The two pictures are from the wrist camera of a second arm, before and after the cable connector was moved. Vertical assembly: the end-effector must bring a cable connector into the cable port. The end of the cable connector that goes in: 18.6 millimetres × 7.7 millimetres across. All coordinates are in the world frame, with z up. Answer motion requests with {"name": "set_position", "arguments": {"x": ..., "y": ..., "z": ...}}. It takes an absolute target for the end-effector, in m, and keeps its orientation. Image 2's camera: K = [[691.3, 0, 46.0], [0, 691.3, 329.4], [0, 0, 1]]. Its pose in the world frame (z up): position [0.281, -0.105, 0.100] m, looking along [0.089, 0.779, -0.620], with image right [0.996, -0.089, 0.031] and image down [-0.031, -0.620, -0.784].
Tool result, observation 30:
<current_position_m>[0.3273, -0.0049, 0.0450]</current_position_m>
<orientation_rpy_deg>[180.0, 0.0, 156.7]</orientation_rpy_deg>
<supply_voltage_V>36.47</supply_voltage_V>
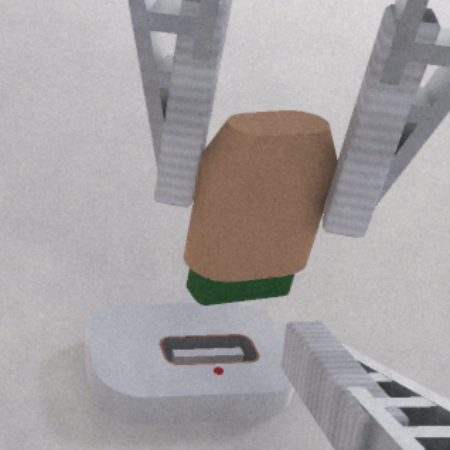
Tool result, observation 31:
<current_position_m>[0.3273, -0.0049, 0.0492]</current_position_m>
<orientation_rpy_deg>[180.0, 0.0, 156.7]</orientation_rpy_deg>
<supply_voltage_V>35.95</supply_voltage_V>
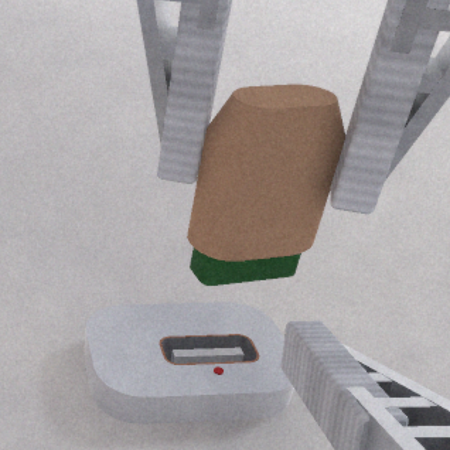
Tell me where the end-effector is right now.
[0.3273, -0.0049, 0.0492]
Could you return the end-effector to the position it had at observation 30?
{"name": "set_position", "arguments": {"x": 0.3273, "y": -0.0049, "z": 0.0450}}
